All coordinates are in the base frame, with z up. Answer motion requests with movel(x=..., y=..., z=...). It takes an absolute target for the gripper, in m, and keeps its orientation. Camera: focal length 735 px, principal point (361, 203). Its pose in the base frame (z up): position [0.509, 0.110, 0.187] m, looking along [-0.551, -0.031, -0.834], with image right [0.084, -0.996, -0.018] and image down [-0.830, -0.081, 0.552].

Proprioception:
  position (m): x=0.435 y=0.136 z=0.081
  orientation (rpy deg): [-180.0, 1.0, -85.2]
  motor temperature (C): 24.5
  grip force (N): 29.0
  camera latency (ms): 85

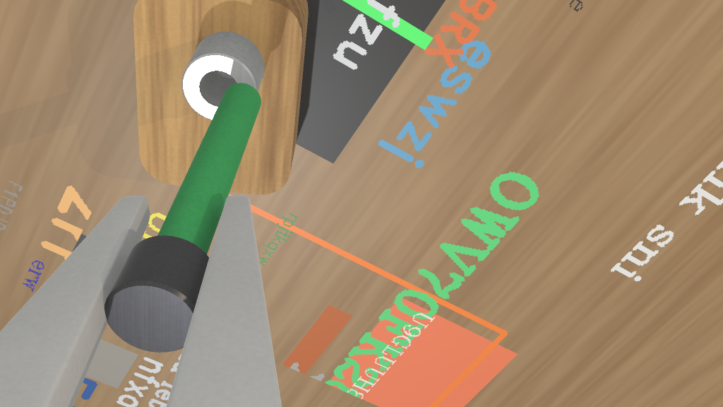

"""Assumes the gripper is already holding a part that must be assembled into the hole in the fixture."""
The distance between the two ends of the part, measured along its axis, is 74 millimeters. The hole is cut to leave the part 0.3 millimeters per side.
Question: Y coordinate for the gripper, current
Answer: 0.136 m
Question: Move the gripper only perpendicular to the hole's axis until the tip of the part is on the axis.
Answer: movel(x=0.436, y=0.142, z=0.081)
